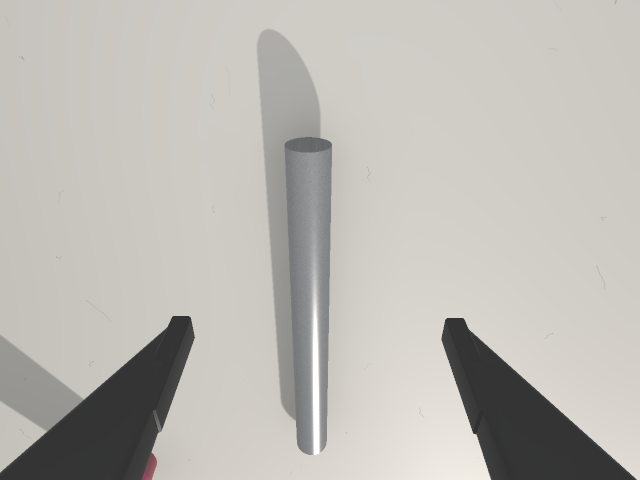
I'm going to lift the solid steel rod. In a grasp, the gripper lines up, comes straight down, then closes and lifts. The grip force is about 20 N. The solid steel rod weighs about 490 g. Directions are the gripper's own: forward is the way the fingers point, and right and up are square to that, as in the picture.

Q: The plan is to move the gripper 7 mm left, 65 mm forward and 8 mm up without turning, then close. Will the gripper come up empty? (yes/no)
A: yes

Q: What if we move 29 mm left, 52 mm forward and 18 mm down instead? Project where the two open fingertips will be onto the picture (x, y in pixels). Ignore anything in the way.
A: (161, 271) and (334, 272)
